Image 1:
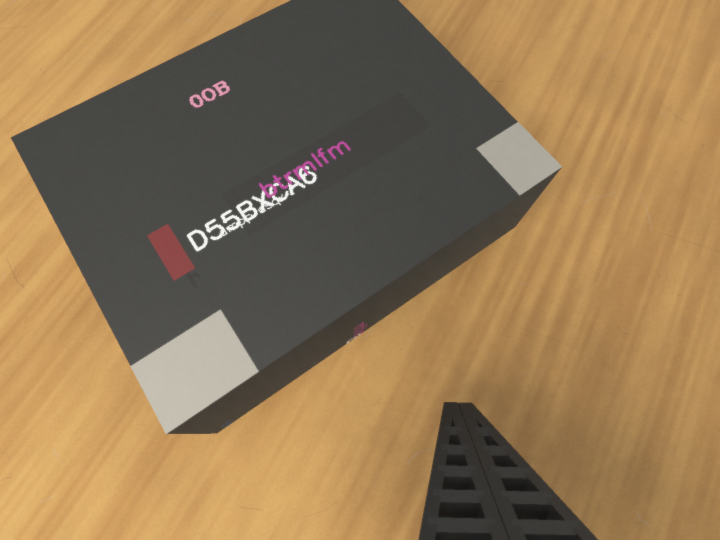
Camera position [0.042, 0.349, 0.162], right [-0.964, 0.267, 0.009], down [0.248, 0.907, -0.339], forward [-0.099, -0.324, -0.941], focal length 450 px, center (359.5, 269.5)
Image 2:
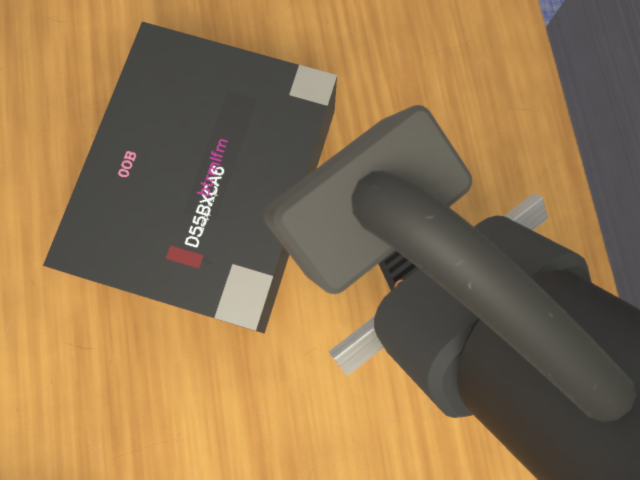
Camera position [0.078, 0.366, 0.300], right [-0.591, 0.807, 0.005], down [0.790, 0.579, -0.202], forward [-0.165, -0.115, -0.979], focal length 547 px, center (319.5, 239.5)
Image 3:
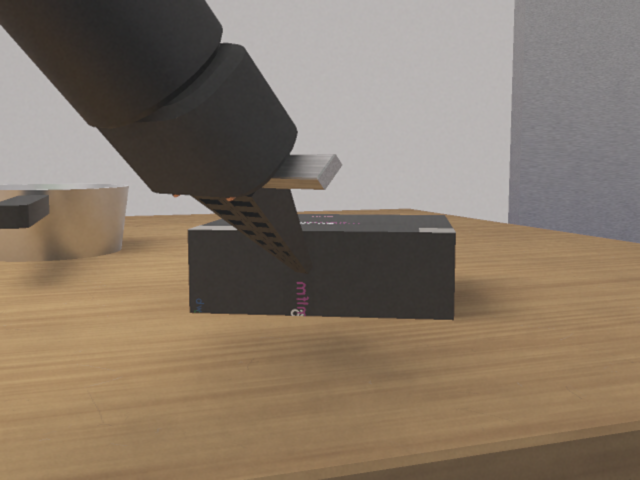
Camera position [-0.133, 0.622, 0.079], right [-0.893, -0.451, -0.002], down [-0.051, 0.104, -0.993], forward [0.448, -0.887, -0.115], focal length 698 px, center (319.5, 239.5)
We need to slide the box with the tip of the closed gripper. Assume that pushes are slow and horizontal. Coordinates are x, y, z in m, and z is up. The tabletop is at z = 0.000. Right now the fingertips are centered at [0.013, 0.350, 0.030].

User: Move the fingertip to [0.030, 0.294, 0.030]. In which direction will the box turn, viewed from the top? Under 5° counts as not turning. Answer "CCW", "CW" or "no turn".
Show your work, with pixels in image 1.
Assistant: The push goes from [457, 408] to [345, 246].
In image 1, it goes mostly up.
The center of mass is at [293, 187]. Projected to the push's height, it's at [290, 175].
The push's line passes through the center of mass.
Pushing up, through the center of mass, slides it with almost no turn.
Answer: no turn
